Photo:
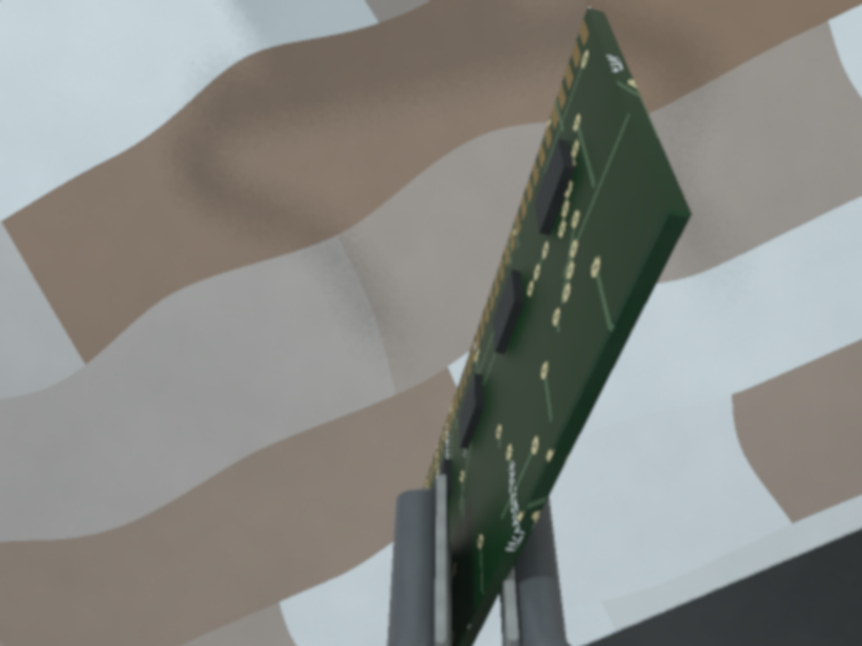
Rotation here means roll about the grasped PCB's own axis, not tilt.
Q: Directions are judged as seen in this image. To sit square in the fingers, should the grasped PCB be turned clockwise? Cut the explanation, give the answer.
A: No
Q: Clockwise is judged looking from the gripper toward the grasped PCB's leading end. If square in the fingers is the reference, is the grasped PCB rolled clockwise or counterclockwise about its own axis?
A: Clockwise
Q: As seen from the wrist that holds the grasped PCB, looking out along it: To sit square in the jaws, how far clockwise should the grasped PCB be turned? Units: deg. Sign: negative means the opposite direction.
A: -16
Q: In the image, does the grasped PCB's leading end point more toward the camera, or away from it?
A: Away
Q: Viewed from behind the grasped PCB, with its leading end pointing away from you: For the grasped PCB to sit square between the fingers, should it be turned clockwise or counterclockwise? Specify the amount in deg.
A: Counterclockwise, 16°
